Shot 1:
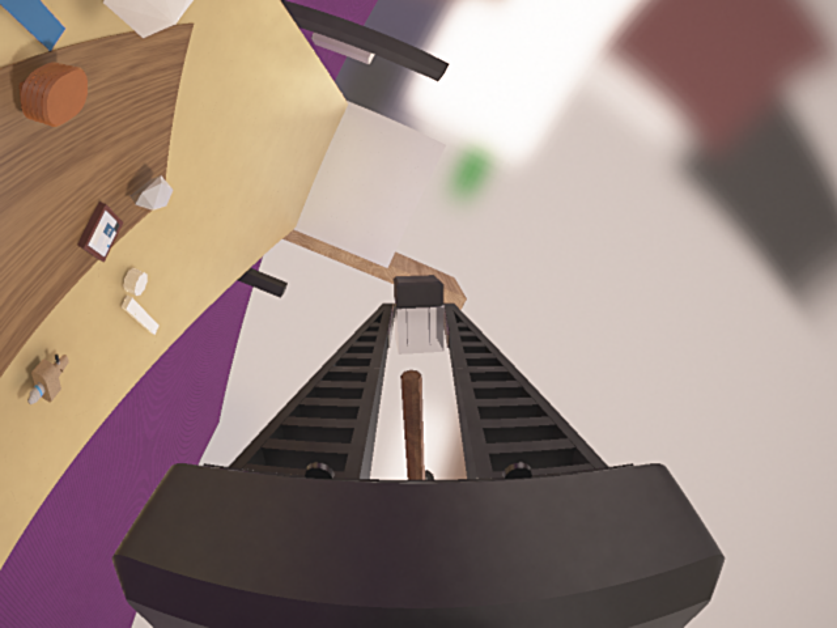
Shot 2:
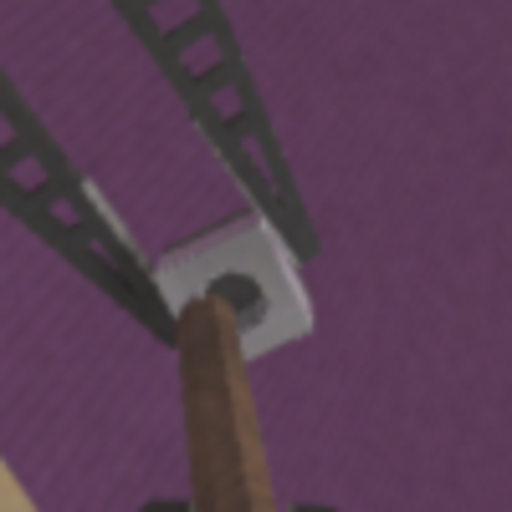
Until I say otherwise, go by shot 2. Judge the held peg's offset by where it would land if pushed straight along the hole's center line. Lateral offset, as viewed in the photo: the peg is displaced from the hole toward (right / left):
Left
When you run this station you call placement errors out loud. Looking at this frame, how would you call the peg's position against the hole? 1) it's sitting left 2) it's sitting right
1
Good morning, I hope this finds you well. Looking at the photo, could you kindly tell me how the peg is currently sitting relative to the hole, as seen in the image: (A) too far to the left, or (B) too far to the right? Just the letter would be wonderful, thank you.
A
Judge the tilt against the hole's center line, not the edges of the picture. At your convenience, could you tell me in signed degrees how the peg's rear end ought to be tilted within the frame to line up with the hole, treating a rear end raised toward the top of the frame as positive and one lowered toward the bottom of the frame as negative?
+5.8°
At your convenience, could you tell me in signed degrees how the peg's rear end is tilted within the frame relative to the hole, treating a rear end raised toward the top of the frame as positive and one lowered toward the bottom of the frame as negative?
-5.8°
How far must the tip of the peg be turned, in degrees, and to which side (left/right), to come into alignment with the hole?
5.0 degrees, right
